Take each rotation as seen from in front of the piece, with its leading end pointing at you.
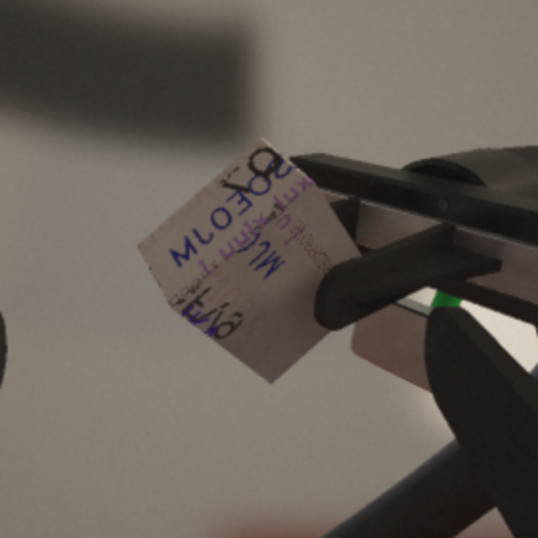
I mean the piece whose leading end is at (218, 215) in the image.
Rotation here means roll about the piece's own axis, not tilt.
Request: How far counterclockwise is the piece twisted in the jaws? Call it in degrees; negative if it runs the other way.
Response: -22
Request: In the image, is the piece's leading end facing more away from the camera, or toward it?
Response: Toward
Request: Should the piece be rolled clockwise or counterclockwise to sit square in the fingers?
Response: Counterclockwise
